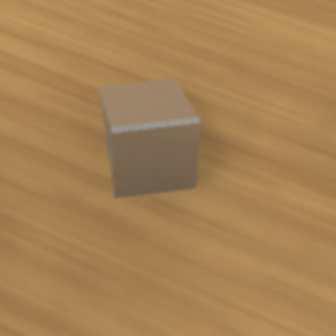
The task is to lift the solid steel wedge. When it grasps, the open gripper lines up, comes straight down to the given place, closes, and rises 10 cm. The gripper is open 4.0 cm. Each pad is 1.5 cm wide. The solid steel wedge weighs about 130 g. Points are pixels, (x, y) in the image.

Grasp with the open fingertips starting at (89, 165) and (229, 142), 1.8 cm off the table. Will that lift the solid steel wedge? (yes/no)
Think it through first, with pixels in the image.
Way in: clear.
The fingers overlap it by 1.3 cm from their tips.
Width at the pads: 2.3 cm
Once gripped, the pads press on it head-on.
Weight: about 130 g
Center of mass: (148, 130), 1.2 cm horizontally from the middle of where it's gripped
The pads can hold that.
Answer: yes
